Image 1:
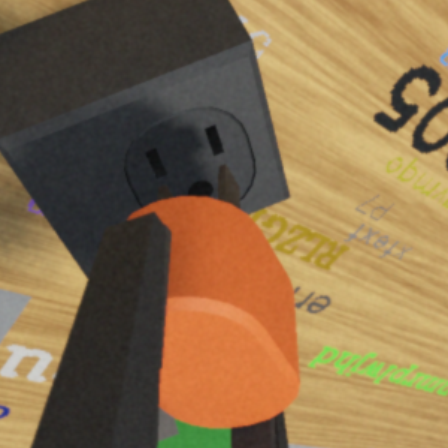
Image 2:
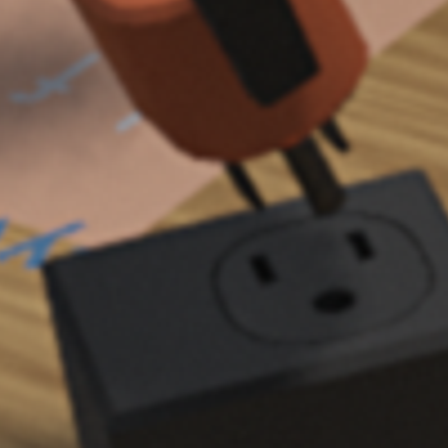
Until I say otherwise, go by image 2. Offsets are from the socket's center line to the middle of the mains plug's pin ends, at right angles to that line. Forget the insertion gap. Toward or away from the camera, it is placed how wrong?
Too far away from the camera

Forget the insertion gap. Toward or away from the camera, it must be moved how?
Toward the camera

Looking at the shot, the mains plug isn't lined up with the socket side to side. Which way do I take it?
Left

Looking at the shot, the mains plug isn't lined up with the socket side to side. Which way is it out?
Right

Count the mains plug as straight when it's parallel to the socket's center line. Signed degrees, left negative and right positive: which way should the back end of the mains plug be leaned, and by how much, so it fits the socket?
+17°

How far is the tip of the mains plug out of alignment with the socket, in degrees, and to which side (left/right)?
17 degrees, right

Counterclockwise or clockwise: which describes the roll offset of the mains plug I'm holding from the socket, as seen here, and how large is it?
Counterclockwise, 10°.
